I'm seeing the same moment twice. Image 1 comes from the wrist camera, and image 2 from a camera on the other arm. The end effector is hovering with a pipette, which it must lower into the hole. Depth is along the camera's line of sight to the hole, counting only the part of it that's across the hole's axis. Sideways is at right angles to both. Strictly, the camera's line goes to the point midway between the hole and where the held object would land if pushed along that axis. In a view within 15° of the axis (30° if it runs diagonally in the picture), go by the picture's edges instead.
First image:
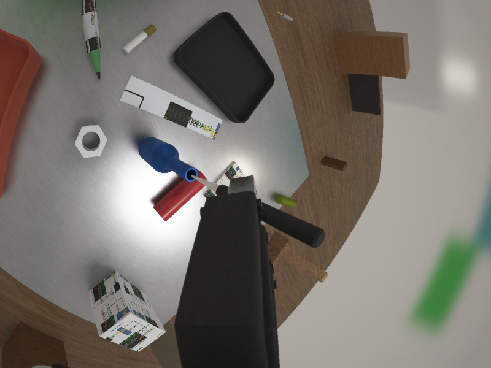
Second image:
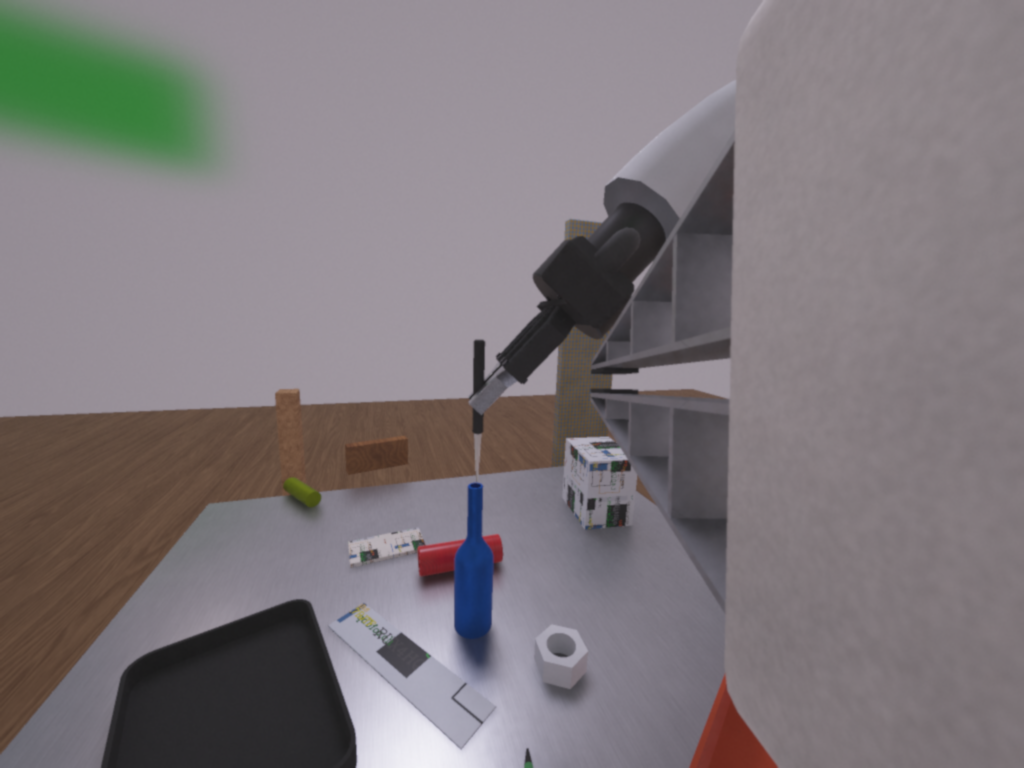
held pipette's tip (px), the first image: [192, 175]
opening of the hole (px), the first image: [191, 174]
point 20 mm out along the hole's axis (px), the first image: [204, 182]
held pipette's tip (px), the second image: [476, 481]
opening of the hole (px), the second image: [475, 485]
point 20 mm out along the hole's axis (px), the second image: [475, 459]
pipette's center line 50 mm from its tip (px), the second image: [478, 416]
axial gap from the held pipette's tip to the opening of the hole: 3 mm
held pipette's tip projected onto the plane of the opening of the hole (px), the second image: [476, 486]
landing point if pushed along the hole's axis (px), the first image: [190, 174]
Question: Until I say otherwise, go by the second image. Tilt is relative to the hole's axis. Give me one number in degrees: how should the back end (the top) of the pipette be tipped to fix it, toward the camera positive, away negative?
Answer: -3°
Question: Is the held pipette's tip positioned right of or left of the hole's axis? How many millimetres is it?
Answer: right, 1 mm
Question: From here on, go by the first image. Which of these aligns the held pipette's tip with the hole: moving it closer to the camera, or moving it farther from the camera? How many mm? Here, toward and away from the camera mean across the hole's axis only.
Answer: farther, 1 mm
